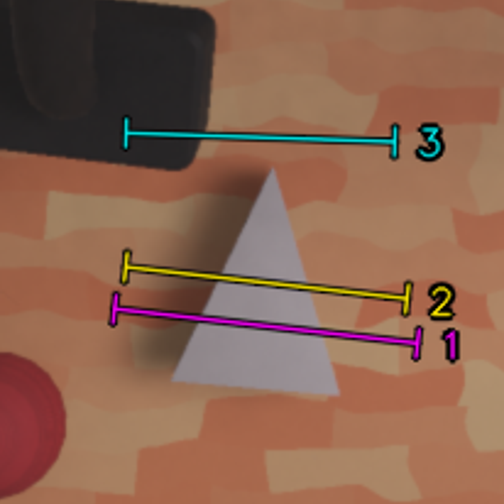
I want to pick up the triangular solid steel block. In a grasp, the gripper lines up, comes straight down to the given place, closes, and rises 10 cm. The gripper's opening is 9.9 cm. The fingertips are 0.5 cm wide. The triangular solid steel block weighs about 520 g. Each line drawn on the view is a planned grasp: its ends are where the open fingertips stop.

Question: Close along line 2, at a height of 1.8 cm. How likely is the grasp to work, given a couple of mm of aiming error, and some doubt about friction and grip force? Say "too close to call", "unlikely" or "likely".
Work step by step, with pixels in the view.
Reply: Open fingertips: (125, 266) and (407, 298)
Way in: clear.
The fingers overlap it by 1.4 cm from their tips.
Width at the pads: 3.2 cm
Once gripped, the pads press on it about 20° from head-on.
Weight: about 520 g
Center of mass: (261, 307), 0.9 cm horizontally from the middle of where it's gripped
The pads can hold that.
Answer: likely
